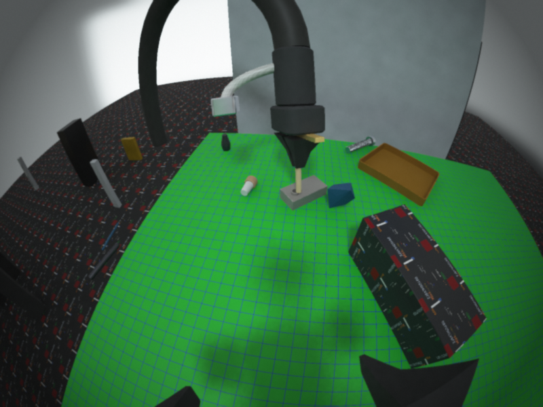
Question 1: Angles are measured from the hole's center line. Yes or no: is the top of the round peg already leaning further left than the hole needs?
yes
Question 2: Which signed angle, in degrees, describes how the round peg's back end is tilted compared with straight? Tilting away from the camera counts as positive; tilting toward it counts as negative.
+15.6°
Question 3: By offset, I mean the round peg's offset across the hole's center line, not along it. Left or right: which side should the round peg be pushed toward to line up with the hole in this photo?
left
